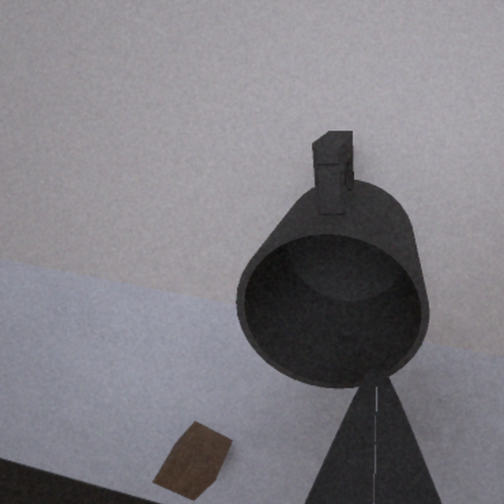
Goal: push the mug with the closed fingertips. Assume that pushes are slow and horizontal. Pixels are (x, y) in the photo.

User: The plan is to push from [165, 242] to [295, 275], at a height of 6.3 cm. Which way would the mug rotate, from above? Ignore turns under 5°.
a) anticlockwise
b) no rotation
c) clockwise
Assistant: b
